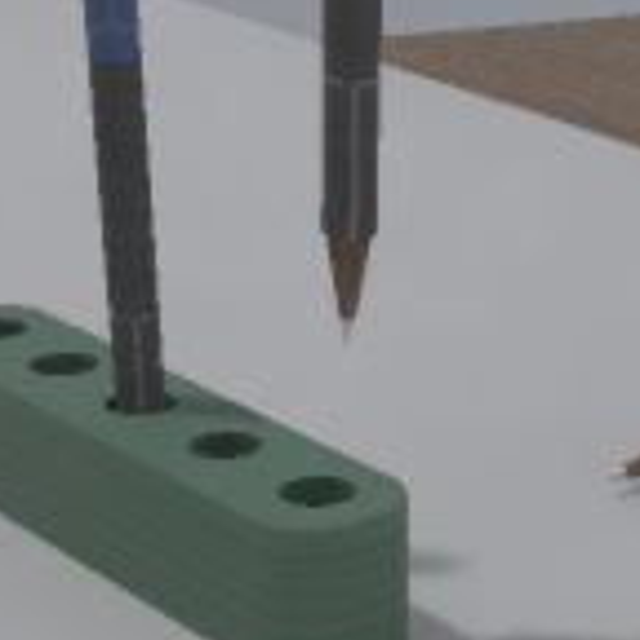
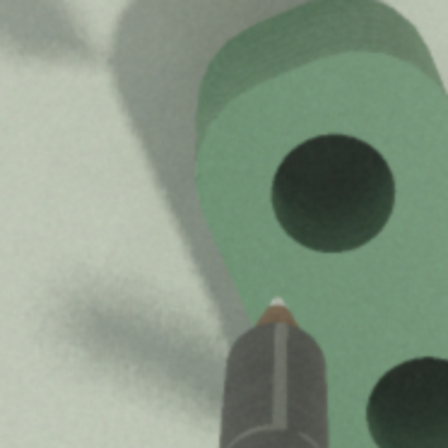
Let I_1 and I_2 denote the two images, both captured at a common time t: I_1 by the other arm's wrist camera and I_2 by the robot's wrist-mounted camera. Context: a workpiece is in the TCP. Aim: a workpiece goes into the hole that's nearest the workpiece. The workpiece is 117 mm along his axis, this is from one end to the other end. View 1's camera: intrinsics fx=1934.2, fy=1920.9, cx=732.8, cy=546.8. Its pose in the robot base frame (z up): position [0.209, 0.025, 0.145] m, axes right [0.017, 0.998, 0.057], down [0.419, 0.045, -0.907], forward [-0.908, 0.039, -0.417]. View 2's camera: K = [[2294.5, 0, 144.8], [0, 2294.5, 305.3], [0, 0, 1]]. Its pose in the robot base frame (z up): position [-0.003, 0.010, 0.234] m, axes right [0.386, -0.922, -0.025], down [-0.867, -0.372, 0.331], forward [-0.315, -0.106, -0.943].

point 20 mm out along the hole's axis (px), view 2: (345, 262)
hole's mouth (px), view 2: (333, 194)
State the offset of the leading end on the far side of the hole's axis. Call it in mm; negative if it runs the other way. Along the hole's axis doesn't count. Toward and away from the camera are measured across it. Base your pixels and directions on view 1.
4.3
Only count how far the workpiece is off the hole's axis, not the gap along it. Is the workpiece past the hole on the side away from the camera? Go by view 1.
Yes
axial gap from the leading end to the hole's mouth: 21.2 mm
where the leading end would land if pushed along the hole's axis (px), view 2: (271, 225)
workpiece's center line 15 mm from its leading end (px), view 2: (276, 362)
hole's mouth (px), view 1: (317, 491)
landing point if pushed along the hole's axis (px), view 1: (350, 479)
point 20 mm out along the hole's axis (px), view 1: (313, 363)
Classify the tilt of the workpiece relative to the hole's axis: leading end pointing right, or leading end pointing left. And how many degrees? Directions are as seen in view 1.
2 degrees left
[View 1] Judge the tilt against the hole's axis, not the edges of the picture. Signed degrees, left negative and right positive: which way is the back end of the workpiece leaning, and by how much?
+2°
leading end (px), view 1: (347, 344)
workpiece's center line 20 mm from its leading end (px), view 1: (349, 210)
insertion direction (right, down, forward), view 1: [-0.06, 0.91, 0.42]
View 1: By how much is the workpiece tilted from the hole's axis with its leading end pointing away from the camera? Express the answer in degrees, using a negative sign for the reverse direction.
0
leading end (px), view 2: (277, 301)
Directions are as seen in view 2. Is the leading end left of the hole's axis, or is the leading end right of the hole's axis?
left
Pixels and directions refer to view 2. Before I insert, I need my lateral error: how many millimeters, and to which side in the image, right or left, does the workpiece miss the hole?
6.1 mm, left
